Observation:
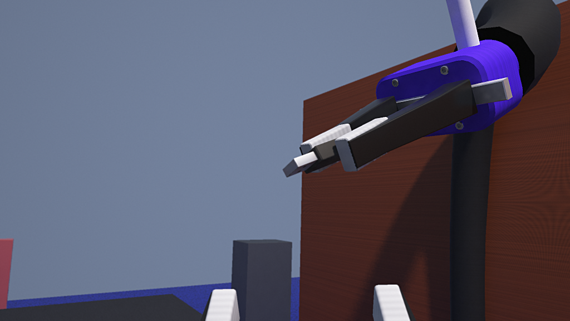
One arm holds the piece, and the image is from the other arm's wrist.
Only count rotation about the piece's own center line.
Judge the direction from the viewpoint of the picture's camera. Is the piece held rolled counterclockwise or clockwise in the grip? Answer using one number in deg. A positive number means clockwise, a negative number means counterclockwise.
-23
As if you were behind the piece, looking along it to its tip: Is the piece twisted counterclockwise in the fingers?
No
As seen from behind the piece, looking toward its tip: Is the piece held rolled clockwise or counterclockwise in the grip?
Clockwise
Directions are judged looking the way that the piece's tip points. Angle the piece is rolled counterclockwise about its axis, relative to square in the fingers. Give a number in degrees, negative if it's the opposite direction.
-23
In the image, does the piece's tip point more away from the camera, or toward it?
Toward
